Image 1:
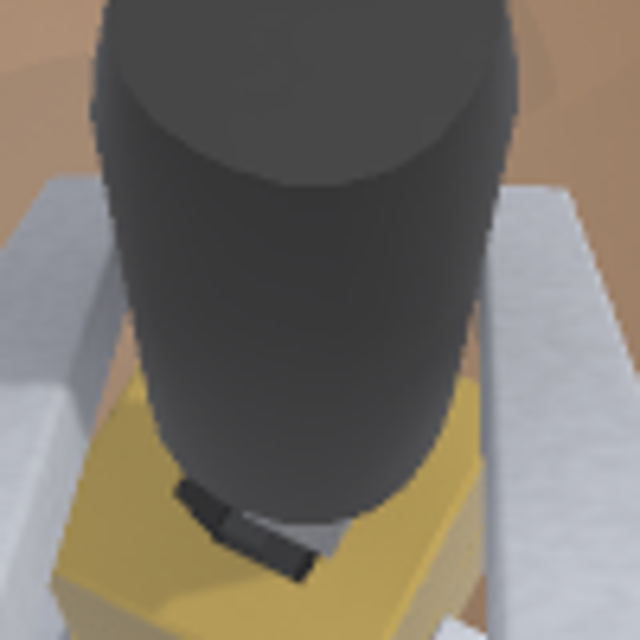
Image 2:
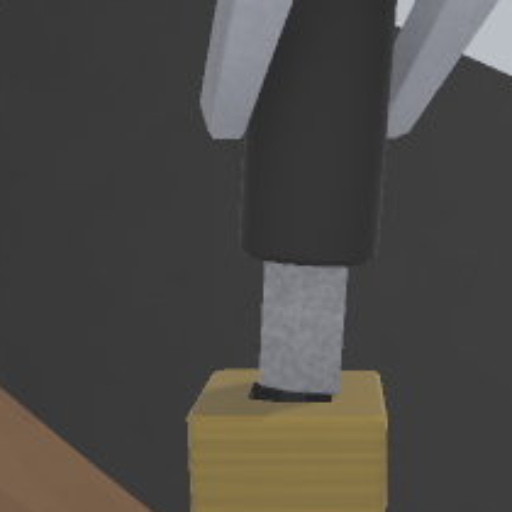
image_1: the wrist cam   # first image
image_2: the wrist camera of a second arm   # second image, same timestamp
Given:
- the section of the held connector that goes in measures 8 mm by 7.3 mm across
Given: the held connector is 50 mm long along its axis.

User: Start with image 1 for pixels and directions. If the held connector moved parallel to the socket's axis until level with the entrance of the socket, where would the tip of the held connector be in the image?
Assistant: (301, 457)
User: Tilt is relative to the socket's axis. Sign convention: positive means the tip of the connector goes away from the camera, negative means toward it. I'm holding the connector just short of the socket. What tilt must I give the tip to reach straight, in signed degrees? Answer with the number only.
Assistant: -5.3
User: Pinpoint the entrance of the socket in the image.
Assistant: (271, 477)
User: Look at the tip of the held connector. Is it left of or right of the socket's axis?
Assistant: right
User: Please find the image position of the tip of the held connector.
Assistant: (301, 452)
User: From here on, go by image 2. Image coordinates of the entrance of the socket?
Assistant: (291, 390)
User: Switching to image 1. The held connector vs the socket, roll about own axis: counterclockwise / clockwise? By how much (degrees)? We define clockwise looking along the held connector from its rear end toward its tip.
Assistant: 0.4 deg clockwise
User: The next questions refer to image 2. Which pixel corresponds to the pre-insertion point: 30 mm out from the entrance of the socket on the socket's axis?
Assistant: (288, 61)
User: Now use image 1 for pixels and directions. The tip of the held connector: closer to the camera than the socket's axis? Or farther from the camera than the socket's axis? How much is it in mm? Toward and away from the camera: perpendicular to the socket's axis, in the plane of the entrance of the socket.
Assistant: 0.9 mm farther
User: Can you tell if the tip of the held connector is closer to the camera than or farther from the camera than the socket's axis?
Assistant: farther
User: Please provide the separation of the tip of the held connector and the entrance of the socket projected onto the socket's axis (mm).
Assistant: 0.6
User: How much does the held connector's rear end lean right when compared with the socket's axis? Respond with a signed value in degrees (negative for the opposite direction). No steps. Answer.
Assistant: 1.3
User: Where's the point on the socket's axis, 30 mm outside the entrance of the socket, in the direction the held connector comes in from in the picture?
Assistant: (237, 201)
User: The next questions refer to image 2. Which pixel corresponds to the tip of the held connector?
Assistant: (300, 380)
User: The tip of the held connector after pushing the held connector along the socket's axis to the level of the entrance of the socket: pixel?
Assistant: (300, 386)
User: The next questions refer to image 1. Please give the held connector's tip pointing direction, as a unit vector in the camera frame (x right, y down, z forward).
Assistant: [-0.06, 0.53, 0.85]
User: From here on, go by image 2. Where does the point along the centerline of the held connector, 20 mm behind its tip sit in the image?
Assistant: (313, 166)
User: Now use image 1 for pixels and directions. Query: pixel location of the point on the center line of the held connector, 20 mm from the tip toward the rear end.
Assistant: (302, 324)
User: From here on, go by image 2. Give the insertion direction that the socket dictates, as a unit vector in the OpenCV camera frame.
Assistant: [0.00, 0.97, 0.22]
